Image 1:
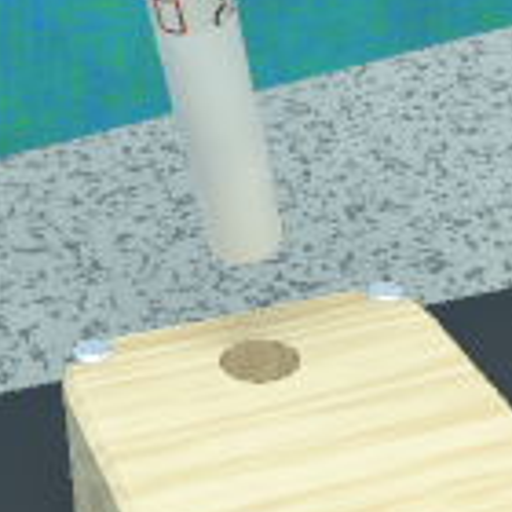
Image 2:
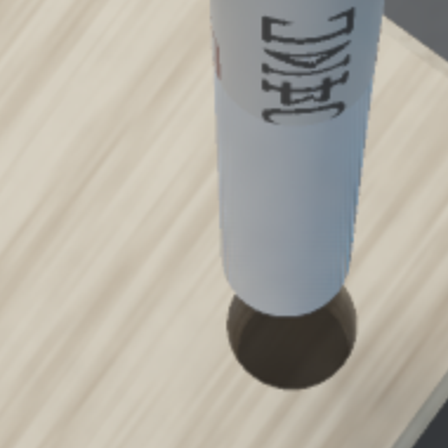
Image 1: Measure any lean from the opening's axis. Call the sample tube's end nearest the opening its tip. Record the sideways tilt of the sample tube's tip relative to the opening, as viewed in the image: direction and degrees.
Right, 9°
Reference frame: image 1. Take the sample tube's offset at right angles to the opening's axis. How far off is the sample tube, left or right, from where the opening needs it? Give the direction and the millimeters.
2 mm left
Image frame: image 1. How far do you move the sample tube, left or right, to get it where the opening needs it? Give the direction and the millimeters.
2 mm right
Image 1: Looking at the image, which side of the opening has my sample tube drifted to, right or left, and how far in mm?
Left, 2 mm
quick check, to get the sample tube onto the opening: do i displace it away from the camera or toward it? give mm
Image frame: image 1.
away from the camera, 3 mm
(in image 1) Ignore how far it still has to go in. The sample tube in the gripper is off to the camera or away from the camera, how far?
To the camera, 3 mm.
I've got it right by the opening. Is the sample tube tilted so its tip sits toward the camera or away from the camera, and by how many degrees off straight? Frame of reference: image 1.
Tip away from the camera, 11°
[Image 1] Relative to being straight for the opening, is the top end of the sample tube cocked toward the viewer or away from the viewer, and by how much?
Toward the viewer, 11°
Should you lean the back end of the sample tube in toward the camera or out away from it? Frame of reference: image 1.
away
